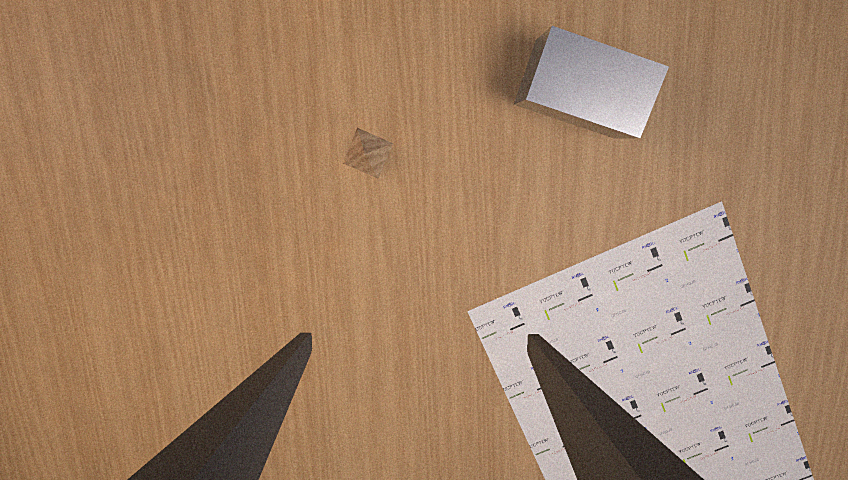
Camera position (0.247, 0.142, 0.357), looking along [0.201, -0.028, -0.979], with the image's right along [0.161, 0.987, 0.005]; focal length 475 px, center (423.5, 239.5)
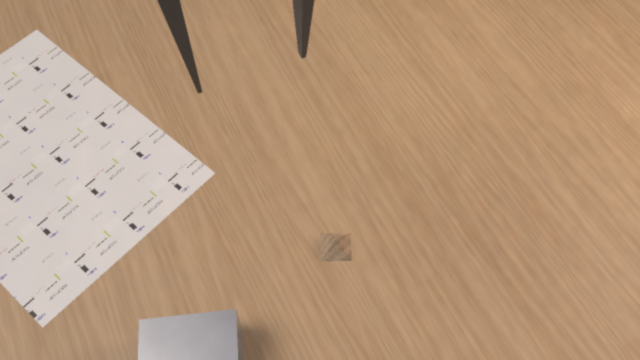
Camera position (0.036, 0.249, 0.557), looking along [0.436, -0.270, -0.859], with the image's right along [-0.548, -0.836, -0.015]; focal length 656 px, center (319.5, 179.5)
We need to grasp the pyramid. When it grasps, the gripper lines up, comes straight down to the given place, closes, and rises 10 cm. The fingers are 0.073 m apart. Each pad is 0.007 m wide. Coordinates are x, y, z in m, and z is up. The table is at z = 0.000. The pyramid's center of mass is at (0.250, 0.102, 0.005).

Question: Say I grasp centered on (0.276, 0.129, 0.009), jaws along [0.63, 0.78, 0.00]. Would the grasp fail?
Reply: Yes
